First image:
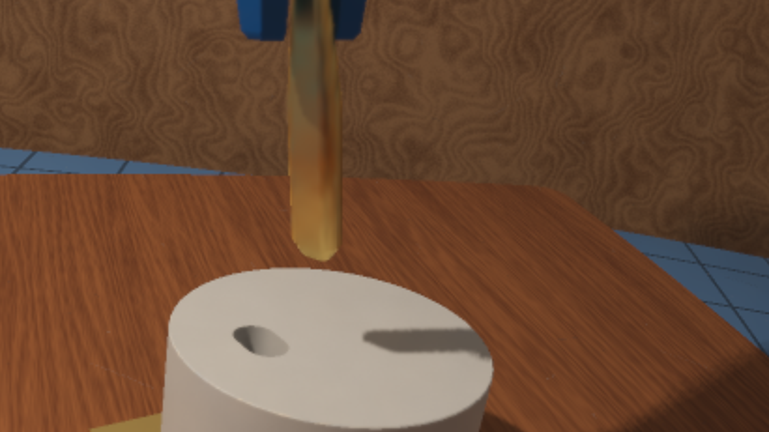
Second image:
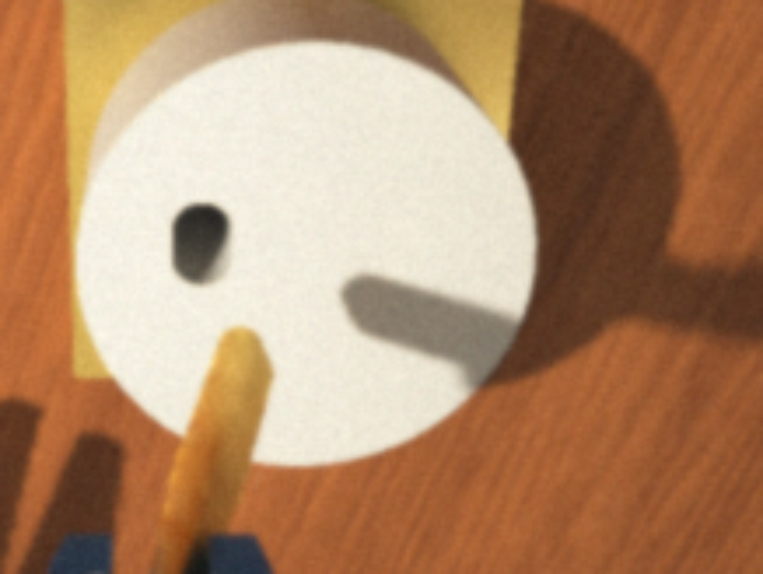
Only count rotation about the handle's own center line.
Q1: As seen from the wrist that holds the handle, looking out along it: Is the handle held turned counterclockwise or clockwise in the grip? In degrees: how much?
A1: 23.6° counterclockwise
